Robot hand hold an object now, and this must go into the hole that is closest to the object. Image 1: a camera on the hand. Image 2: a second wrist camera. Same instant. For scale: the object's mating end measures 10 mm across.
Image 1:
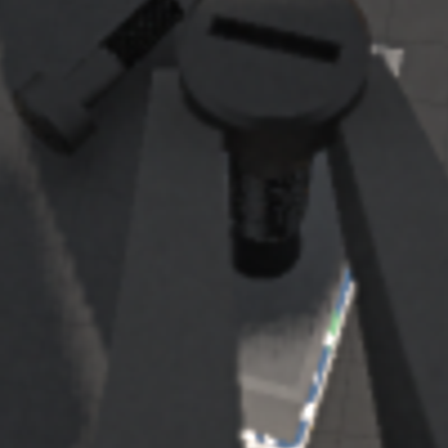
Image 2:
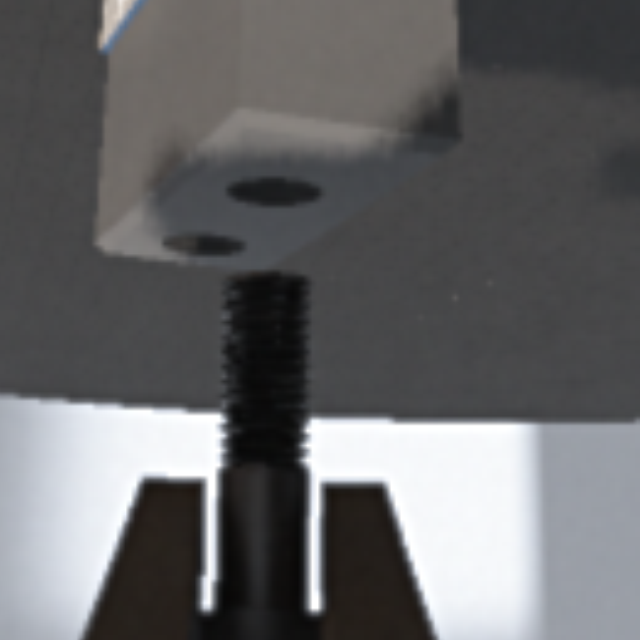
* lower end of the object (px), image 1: x=267, y=208
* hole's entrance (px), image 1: x=262, y=244
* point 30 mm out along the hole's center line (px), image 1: x=267, y=152
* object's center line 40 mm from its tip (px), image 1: x=274, y=57
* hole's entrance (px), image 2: x=274, y=192
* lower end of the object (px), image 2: x=268, y=281
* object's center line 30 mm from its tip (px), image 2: x=262, y=561
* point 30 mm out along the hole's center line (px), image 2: x=269, y=468
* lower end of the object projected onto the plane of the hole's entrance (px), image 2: x=270, y=196
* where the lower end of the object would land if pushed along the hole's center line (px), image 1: x=266, y=235
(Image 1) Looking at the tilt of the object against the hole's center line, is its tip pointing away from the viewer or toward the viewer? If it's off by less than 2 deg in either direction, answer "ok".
ok
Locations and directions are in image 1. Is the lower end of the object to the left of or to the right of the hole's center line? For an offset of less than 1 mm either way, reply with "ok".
ok
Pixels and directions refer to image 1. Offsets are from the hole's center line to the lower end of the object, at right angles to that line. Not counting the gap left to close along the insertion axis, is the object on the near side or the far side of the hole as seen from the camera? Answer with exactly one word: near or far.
far
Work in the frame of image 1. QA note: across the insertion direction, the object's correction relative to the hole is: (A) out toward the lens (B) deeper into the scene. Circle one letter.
A
